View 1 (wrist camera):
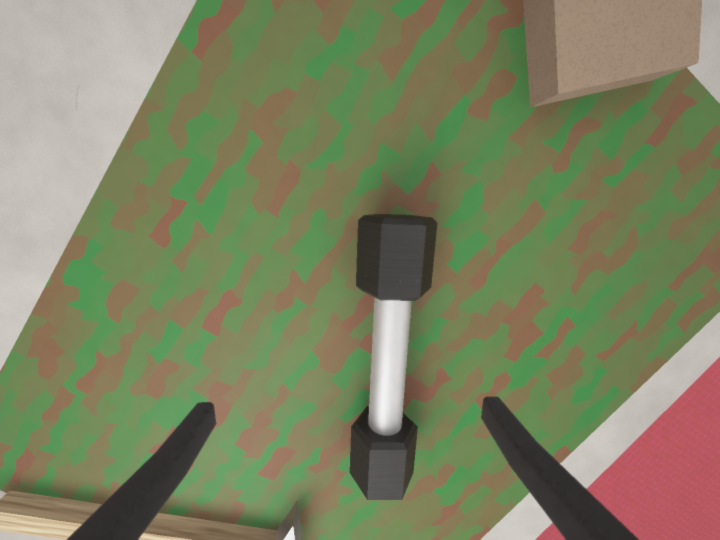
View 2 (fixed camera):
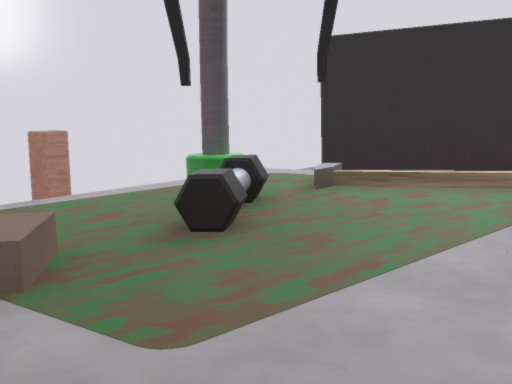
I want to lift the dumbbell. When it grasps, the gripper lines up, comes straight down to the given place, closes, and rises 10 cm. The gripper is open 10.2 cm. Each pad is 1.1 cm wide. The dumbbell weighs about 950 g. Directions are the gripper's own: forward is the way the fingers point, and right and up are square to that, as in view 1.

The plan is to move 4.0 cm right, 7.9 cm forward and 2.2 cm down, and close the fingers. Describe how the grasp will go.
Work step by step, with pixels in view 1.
Open fingertips: (333, 357) and (487, 355)
Their height above the table: 2.9 cm
Way in: clear.
The fingers overlap it by 0.4 cm from their tips.
They meet a corner or a slope.
That's too steep for friction to hold.
Answer: It slips out of the fingers as they lift.

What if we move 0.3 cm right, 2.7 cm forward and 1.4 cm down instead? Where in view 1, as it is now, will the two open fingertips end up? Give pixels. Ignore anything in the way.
(250, 399) and (462, 394)

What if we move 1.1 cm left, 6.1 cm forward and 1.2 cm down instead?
(243, 358) and (418, 355)

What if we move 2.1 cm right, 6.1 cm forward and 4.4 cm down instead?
(301, 405) and (466, 402)

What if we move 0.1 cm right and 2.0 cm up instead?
(213, 367) and (491, 362)
